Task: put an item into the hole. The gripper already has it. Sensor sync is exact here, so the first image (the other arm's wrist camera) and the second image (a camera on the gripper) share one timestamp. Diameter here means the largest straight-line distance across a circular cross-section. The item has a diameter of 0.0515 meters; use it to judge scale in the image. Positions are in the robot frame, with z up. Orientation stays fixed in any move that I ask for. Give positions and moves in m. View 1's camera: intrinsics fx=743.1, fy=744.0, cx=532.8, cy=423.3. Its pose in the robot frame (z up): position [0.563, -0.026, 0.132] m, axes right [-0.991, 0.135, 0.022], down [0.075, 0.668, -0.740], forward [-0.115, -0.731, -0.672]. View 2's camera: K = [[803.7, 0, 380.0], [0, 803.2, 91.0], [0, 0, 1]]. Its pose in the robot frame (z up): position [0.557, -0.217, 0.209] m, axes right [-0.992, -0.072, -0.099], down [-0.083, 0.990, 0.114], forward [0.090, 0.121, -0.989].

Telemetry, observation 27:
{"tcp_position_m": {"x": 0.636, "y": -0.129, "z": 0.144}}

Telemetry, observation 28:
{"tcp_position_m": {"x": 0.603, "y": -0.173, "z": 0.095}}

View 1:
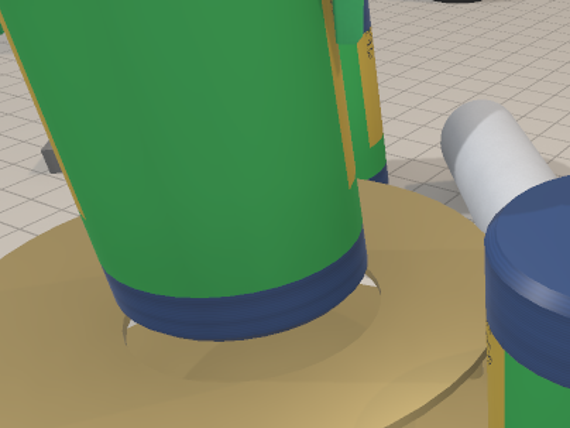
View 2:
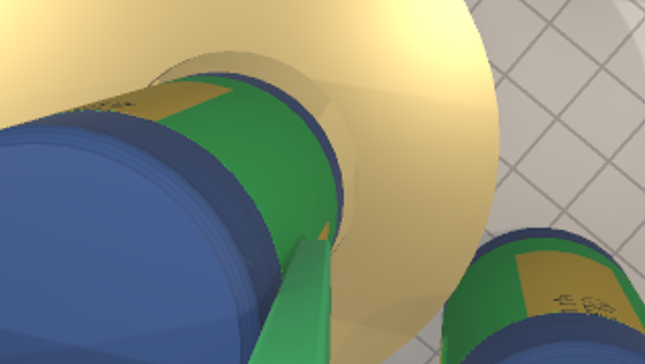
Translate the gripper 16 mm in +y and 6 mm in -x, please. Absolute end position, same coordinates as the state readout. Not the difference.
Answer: {"x": 0.597, "y": -0.157, "z": 0.095}
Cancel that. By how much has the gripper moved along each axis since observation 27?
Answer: {"x": -0.033, "y": -0.044, "z": -0.049}
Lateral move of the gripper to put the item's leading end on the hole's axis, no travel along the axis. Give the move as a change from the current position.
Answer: {"x": 0.000, "y": -0.002, "z": 0.000}
